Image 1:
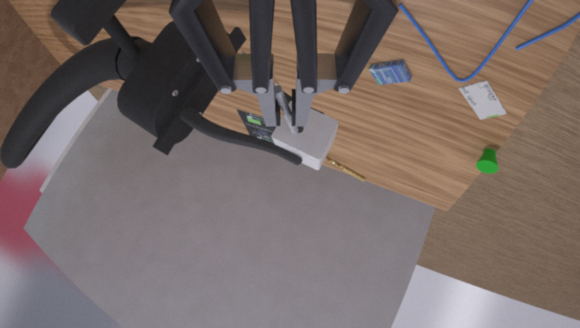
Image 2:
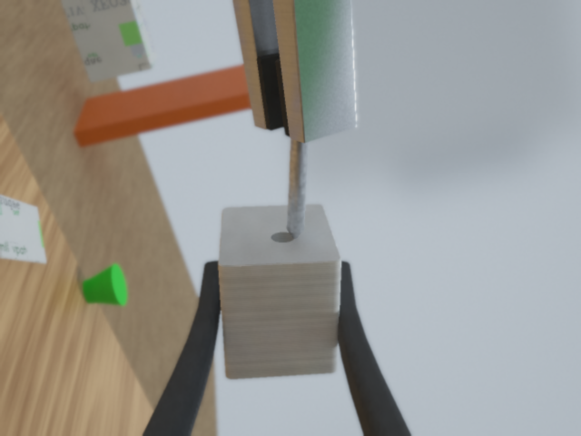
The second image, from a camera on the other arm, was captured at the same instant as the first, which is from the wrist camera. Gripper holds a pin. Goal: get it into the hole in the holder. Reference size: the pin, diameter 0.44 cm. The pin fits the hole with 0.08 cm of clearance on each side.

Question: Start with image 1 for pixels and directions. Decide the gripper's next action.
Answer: Swing the pin's back end 5° to the right, pivoting on its tip. Shift the pin 2.4 mm to the right and 1.9 mm further from the camera. Then slide it straight in.
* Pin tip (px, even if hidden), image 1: (295, 131)
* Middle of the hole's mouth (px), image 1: (298, 128)
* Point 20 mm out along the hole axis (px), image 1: (297, 117)
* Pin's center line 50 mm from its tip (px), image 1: (281, 100)
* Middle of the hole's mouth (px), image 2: (283, 237)
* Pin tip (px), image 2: (294, 237)
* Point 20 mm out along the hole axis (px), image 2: (282, 162)
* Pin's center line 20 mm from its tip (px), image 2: (298, 165)
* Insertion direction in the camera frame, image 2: [0.00, 0.92, 0.40]
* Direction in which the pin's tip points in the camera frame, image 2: [-0.05, 0.88, 0.47]
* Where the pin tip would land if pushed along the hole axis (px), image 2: (294, 238)
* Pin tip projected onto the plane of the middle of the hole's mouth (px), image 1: (295, 131)
